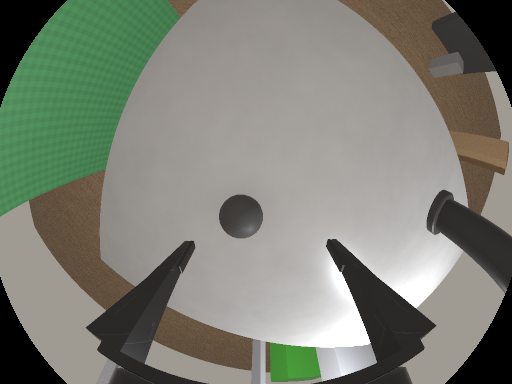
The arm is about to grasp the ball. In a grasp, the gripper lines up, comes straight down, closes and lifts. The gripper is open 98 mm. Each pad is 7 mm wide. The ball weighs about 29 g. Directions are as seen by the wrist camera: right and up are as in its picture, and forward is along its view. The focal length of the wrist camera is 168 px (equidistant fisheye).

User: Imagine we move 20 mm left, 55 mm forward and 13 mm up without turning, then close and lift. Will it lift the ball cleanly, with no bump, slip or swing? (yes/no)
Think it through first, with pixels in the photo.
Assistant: Open fingertips: (194, 216) and (287, 216)
Their height above the table: 23 mm
Way in: clear.
The fingers overlap it by 22 mm from their tips.
Width at the pads: 44 mm
Once gripped, the pads press on it about 10° from head-on.
Weight: about 29 g
Center of mass: (241, 216), 1 mm horizontally from the middle of where it's gripped
The pads can hold that.
Answer: yes

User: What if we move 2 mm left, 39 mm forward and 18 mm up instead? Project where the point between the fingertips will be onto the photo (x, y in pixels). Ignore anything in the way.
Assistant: (257, 214)

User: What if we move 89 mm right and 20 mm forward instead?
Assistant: (354, 233)

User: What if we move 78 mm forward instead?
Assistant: (258, 225)

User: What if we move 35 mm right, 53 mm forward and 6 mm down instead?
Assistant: (293, 234)

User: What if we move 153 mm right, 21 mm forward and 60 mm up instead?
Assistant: (399, 172)

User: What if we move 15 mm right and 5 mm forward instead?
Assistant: (280, 243)

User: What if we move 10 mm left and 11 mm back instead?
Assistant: (246, 251)

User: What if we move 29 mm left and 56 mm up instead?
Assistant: (219, 166)
